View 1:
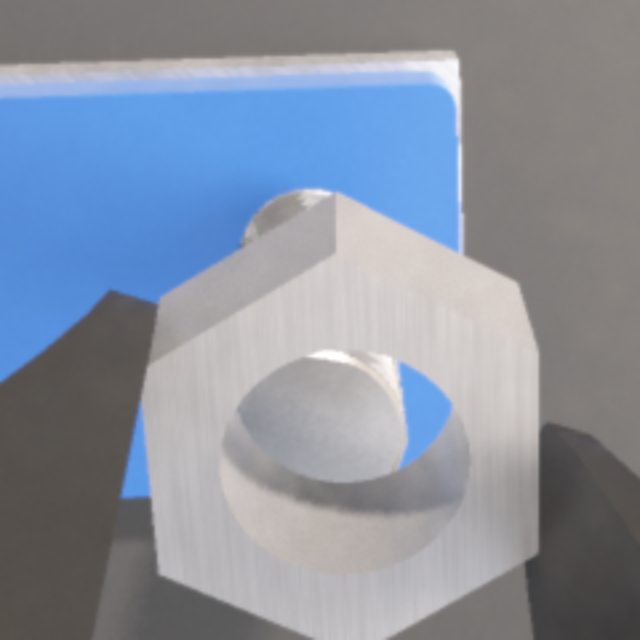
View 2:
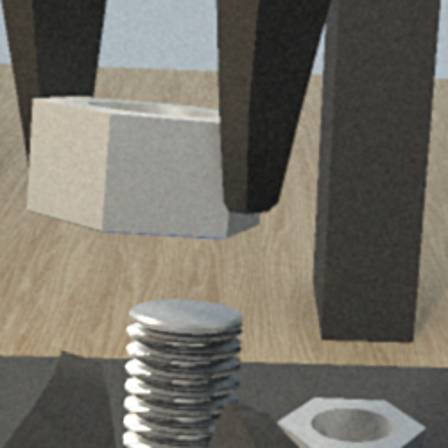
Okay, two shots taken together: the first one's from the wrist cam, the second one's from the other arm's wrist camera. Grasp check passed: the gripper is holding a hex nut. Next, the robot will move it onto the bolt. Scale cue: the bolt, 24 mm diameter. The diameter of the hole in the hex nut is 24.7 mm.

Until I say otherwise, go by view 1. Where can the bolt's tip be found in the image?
x=314, y=437

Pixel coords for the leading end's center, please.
x=345, y=383

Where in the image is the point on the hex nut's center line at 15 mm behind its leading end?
x=345, y=442

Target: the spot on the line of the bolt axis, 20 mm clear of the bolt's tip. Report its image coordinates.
x=316, y=508

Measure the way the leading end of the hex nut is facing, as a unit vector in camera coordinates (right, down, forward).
[-0.10, -0.37, 0.92]

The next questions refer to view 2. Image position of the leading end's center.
x=146, y=218

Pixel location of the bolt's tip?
x=186, y=311

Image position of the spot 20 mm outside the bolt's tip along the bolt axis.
x=191, y=213

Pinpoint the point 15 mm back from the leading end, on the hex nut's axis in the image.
x=152, y=138

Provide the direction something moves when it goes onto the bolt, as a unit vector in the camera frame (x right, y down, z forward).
[-0.07, 0.96, 0.25]

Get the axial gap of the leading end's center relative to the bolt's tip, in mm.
21

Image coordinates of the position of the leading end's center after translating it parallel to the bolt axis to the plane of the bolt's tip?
x=141, y=324

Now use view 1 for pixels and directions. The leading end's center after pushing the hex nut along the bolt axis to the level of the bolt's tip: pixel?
x=340, y=319

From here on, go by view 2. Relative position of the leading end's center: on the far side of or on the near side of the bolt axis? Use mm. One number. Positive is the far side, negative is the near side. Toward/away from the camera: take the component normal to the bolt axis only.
-13

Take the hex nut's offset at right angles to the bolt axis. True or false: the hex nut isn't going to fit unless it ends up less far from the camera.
False

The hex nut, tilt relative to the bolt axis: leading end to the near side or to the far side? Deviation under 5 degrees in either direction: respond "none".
none

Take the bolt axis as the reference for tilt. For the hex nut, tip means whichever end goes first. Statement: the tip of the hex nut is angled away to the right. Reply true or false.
false

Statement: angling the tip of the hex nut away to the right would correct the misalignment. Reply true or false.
true
